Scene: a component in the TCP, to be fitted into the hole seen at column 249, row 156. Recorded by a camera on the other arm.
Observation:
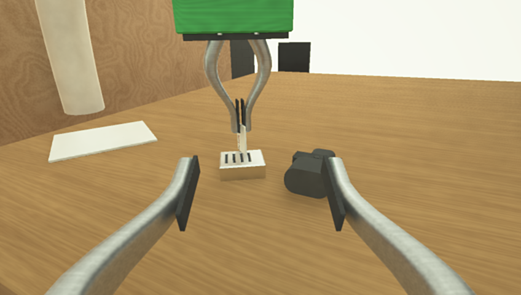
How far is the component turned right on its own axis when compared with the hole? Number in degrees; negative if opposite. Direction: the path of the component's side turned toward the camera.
16
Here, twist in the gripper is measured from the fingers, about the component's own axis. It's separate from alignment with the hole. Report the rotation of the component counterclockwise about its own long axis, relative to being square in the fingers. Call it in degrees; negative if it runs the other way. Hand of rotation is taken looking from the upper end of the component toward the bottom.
9
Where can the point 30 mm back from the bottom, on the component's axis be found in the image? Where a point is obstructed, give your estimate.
(241, 126)
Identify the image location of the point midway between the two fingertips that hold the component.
(241, 131)
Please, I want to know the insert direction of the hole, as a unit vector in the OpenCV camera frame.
[0.02, 0.92, 0.39]
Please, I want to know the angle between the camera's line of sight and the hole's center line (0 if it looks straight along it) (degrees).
65 degrees
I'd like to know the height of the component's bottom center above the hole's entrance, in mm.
1.1 mm
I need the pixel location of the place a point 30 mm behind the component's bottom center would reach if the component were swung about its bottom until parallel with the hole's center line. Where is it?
(241, 126)
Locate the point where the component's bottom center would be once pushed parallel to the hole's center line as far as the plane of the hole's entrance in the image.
(242, 152)
